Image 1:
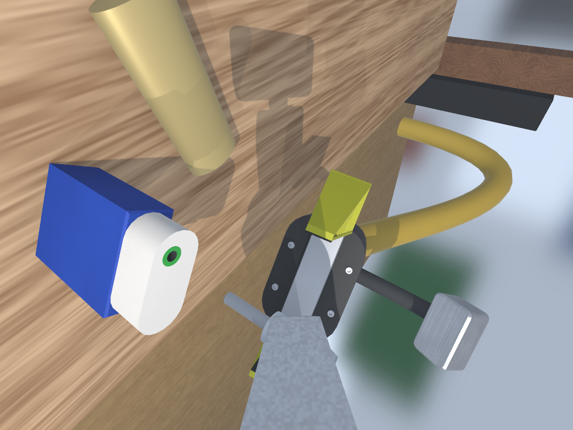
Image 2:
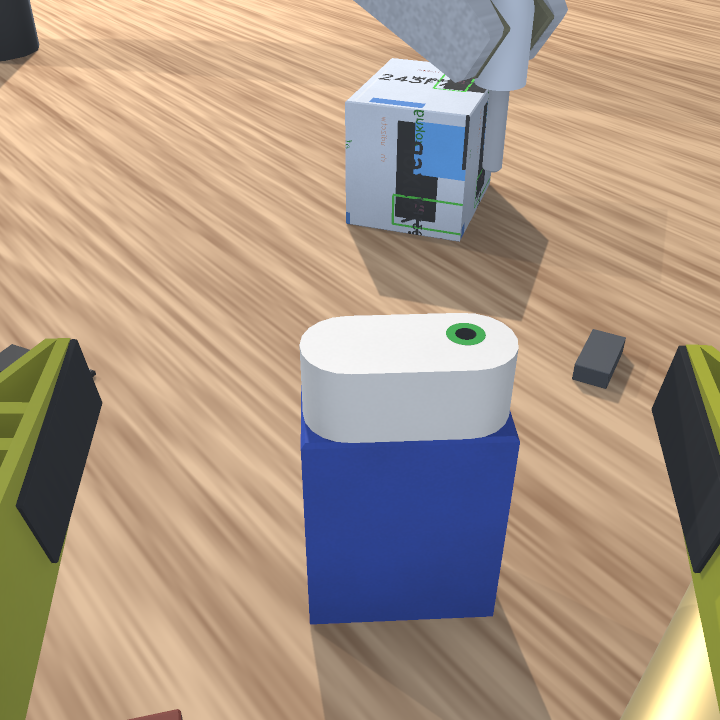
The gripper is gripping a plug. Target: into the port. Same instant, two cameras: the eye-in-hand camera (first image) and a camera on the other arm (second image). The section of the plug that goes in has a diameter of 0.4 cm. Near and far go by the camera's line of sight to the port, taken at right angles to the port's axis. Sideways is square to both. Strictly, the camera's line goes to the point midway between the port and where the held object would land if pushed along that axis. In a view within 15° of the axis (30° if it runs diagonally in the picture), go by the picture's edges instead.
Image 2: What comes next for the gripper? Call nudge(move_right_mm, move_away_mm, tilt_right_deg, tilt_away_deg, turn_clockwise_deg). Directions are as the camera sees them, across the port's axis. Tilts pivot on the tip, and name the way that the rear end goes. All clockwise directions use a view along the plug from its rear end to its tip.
nudge(-2.1, -8.7, 0, 1, 0)
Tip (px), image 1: [226, 296]
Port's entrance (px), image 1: [172, 256]
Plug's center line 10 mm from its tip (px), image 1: [250, 312]
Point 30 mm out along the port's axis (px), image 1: [227, 292]
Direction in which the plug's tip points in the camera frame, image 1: [-0.82, -0.38, 0.43]
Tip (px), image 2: [491, 169]
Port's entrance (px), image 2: [465, 333]
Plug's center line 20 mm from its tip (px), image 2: [501, 72]
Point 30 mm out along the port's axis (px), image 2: [477, 211]
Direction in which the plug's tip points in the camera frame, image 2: [0.00, 0.80, 0.60]
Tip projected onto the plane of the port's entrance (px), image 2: [477, 314]
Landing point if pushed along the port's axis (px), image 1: [157, 250]
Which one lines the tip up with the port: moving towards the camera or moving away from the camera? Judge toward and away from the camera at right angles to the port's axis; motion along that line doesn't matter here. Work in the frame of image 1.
Away
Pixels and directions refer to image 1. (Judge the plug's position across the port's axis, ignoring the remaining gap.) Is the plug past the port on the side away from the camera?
No
